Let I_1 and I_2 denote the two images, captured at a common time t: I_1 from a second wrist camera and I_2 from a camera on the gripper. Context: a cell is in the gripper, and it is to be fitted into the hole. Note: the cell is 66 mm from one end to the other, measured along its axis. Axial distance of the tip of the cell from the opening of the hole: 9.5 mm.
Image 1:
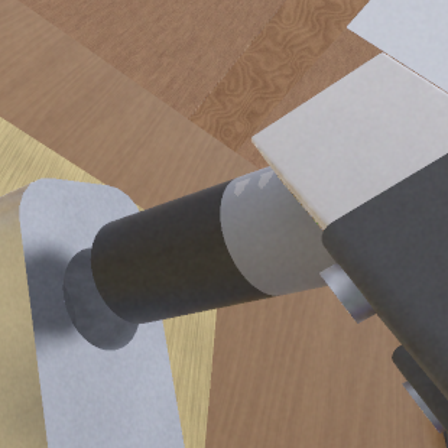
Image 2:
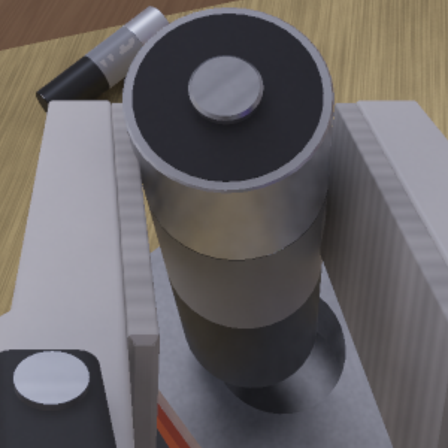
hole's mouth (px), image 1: [102, 298]
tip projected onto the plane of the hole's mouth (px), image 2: [251, 339]
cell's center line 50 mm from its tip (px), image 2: [233, 166]
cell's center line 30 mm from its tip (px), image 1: [280, 229]
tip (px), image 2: [249, 319]
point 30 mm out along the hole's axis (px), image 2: [275, 274]
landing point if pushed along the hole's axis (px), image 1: [90, 282]
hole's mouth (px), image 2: [277, 344]
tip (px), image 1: [128, 271]
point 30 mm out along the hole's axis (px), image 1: [240, 263]
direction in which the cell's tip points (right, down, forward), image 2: [0.17, 0.55, 0.82]
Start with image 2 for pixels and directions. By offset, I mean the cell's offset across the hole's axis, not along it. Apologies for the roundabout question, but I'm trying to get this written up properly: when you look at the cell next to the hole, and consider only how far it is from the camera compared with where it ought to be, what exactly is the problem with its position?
It's too far from the camera
